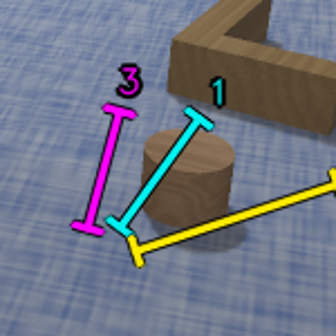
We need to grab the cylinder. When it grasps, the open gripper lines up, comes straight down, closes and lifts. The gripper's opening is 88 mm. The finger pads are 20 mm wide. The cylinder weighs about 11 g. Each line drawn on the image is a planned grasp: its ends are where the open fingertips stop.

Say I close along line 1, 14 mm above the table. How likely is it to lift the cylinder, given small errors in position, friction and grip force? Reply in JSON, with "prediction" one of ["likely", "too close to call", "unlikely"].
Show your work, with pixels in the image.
Open fingertips: (120, 227) and (199, 118)
Way in: clear.
The fingers overlap it by 9 mm from their tips.
Width at the pads: 31 mm
Once gripped, the pads press on it head-on.
Weight: about 11 g
Center of mass: (186, 177), 8 mm horizontally from the middle of where it's gripped
The pads can hold that.
Answer: {"prediction": "likely"}
